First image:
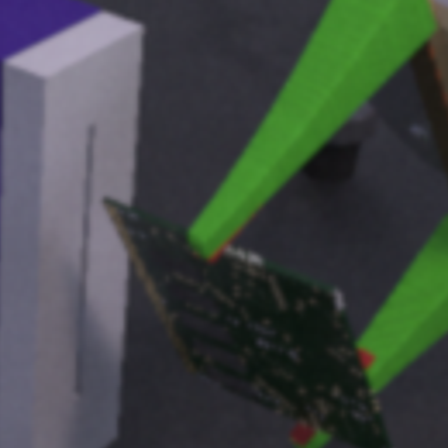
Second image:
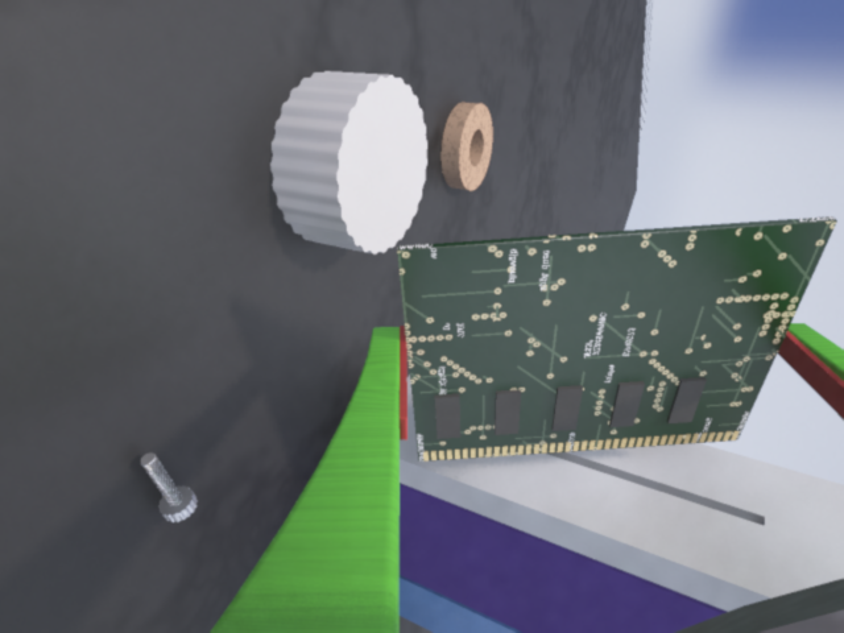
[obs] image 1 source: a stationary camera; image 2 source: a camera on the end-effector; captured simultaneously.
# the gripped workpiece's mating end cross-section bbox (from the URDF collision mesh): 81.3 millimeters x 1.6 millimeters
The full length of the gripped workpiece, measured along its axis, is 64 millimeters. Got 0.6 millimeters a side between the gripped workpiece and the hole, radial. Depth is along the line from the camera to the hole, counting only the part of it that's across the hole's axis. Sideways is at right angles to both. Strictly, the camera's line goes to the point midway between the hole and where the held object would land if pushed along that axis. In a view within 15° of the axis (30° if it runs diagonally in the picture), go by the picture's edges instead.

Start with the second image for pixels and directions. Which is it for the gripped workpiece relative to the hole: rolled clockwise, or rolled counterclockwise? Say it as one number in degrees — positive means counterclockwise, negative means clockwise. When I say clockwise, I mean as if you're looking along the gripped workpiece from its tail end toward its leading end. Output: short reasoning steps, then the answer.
Across its leading end, its midline runs from [425, 459] to [728, 439]
Matched to the hole, that would run from [440, 402] to [744, 506]
So it's rolled about 30° counterclockwise
So: 30
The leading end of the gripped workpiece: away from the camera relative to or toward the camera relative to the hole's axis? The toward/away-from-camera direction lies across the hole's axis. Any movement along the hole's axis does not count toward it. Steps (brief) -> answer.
The second image: leading end at [577, 449], hole at [597, 466]
The first image: leading end at [148, 289], hole at [84, 266]
Let g be the gap along the axis, d the offset away from the second image's camera, and s the offset to the right in the second image
s ≈ -5.7 mm
In the second image it looks 3.2 mm out along the axis: 0.61 g + 0.8 d + 0.02 s = 3.2
In the first image it looks 17.3 mm out along the axis: 0.87 g - 0.33 d - 0.37 s = 17.3
Solving: g = 14.8 mm, d = -7.1 mm
So: Toward
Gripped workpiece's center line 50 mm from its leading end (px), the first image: [316, 361]
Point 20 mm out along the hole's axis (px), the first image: [147, 296]
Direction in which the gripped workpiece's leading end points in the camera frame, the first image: [-0.80, -0.25, 0.54]
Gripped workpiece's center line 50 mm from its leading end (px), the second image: [605, 293]
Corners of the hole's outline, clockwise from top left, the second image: [466, 419], [761, 515], [760, 524], [462, 426]
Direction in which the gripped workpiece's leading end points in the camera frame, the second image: [0.06, 0.77, 0.63]
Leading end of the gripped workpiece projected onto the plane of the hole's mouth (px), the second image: [573, 483]
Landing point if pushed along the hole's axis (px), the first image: [101, 268]
